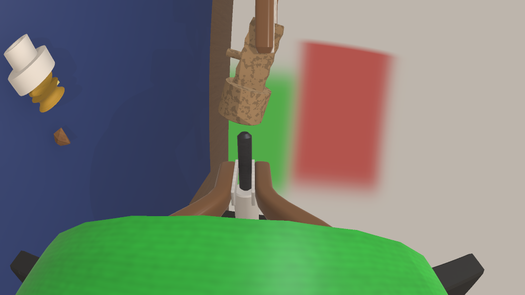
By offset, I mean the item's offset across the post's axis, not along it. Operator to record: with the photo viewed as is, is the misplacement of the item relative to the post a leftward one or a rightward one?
Leftward

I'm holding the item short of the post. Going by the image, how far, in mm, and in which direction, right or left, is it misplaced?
1.5 mm, left

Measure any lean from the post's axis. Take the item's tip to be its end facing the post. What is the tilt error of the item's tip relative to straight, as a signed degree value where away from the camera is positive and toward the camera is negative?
+4°

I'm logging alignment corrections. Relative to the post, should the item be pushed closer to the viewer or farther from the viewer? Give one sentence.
It should be pushed closer to the viewer.

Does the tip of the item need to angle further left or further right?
Further right

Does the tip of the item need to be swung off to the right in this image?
Yes.

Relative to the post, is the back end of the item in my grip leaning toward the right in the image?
Yes
